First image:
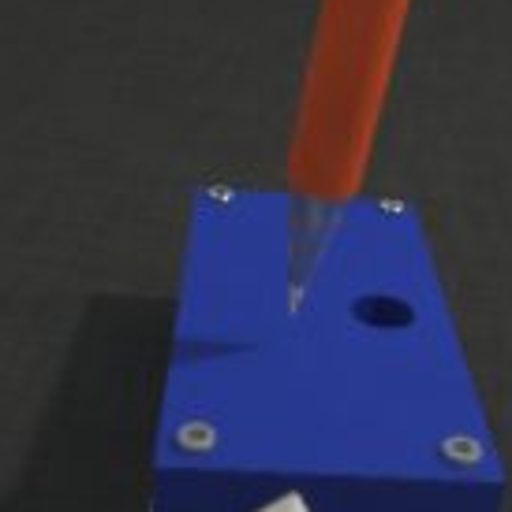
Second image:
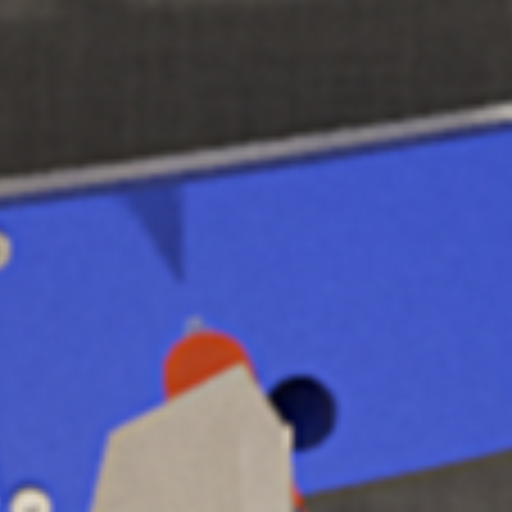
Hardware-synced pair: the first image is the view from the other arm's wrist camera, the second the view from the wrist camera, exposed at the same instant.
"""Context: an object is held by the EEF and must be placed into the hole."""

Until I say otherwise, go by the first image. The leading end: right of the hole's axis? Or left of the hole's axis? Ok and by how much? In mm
Left, 16.1 mm
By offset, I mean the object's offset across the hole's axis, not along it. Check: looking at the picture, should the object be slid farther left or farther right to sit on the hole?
Farther right
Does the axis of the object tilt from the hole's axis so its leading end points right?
No
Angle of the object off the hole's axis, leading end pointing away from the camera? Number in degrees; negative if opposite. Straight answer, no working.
+6
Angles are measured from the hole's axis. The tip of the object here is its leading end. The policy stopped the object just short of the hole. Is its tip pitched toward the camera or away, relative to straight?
Its tip is pitched away from the camera.
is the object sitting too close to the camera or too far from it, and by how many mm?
too close to the camera, 17.2 mm
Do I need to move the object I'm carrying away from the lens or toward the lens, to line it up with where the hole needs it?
I need to move it away from the lens.
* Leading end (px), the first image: [290, 312]
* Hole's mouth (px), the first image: [382, 311]
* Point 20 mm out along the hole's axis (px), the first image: [396, 214]
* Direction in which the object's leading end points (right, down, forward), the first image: [-0.20, 0.84, 0.51]
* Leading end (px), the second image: [194, 321]
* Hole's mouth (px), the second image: [298, 414]
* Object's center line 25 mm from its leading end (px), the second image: [206, 371]
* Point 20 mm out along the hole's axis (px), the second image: [332, 442]
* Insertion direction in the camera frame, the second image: [-0.20, 0.13, 0.97]
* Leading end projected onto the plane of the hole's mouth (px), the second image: [186, 314]
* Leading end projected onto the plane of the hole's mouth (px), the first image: [286, 348]
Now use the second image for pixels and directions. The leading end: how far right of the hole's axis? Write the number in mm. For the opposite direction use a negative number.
-17.3
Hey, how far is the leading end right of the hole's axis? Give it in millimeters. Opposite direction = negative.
-17.3
